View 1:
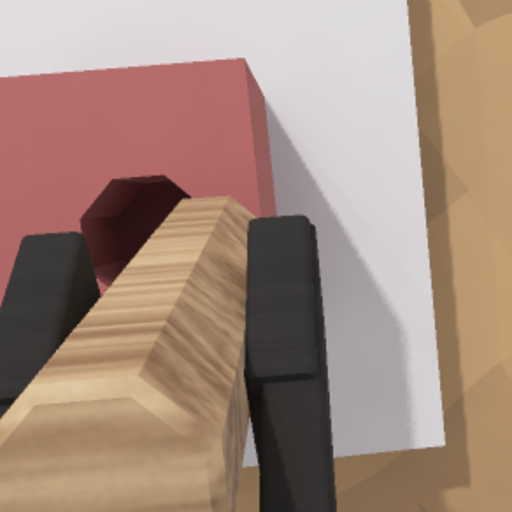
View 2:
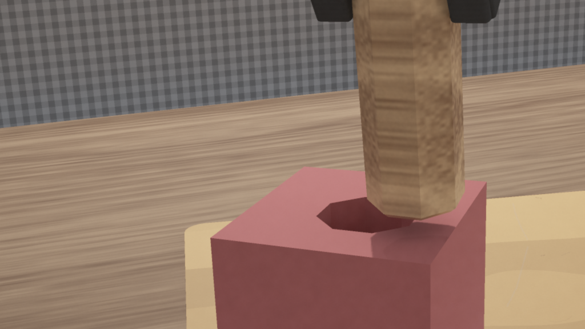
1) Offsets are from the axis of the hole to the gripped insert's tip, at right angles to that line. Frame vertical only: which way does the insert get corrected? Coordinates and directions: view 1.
Toward the top

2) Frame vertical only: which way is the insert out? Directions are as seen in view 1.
Toward the bottom

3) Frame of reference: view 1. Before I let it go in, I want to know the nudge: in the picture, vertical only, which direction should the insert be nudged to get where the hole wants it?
Up

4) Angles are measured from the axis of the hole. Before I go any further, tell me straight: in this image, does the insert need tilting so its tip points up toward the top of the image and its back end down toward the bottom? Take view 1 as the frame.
No

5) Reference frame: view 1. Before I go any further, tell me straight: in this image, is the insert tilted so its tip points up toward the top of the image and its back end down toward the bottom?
Yes

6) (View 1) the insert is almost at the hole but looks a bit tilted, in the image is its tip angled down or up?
its tip is angled up.

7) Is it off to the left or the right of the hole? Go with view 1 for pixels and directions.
right

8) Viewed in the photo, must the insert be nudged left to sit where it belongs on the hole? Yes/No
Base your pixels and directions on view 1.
Yes

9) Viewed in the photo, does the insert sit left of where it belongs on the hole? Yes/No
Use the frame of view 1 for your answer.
No
